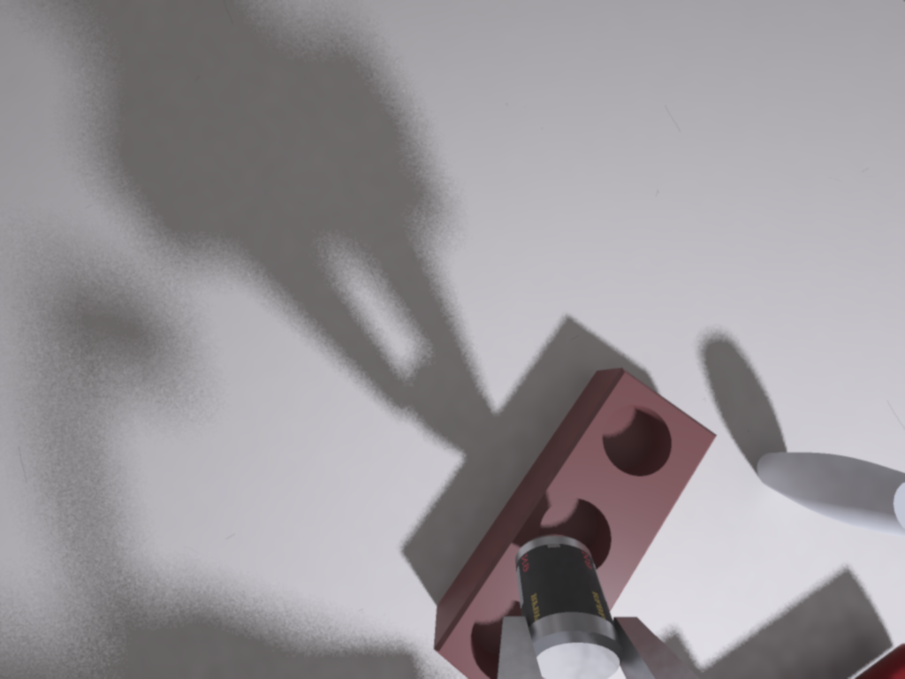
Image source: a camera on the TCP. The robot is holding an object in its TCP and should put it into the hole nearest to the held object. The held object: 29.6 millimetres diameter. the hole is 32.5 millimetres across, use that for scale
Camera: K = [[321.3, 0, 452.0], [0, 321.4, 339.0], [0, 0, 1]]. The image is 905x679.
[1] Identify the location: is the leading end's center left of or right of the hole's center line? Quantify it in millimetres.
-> Left, 15 mm
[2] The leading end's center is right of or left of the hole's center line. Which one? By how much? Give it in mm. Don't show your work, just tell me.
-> Left, 15 mm
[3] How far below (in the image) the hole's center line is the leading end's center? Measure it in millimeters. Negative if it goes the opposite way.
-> 1
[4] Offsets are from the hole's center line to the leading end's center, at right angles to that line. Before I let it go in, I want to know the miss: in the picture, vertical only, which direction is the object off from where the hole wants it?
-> Down
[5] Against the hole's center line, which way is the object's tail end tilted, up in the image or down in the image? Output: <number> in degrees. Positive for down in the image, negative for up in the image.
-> 32.4
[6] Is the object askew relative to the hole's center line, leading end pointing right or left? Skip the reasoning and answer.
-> Right
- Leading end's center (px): (551,555)
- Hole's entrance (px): (575,536)
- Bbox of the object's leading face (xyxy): [519, 534, 584, 575]
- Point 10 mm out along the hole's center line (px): (584,547)
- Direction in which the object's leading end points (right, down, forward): [0.05, -0.40, 0.91]
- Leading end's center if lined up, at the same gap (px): (589,553)
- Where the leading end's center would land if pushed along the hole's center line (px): (541,538)
